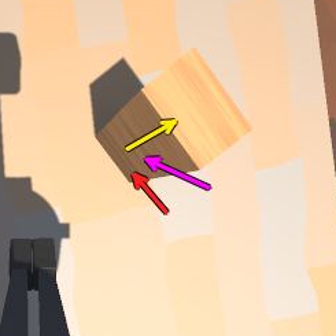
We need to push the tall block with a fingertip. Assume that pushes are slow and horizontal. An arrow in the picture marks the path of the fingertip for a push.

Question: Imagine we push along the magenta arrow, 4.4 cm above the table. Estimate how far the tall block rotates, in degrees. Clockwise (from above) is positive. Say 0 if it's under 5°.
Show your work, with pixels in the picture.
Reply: The push goes from (208, 187) to (147, 159).
In the picture, it goes mostly left.
The center of mass is at (153, 133). Projected to the push's height, it's at (147, 136).
The push's line passes below the center of mass.
Pushing left, below the center of mass, turns it clockwise.
Answer: 30
